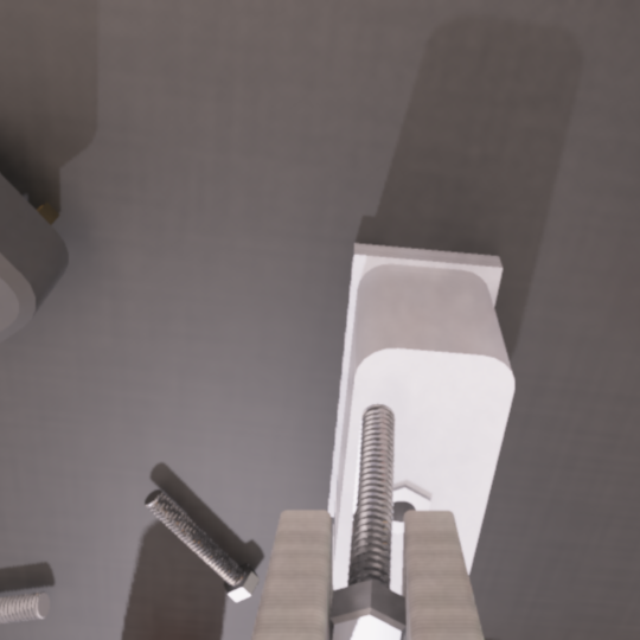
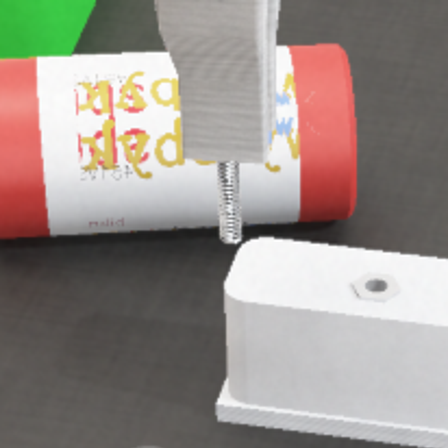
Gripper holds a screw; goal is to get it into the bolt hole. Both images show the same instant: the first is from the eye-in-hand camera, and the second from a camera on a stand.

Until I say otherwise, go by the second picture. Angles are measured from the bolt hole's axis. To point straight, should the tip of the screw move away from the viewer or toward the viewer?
toward
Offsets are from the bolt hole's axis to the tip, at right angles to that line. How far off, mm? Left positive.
39.3 mm
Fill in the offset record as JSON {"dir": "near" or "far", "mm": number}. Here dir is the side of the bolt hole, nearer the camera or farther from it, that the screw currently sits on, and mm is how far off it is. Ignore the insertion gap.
{"dir": "near", "mm": 0.9}
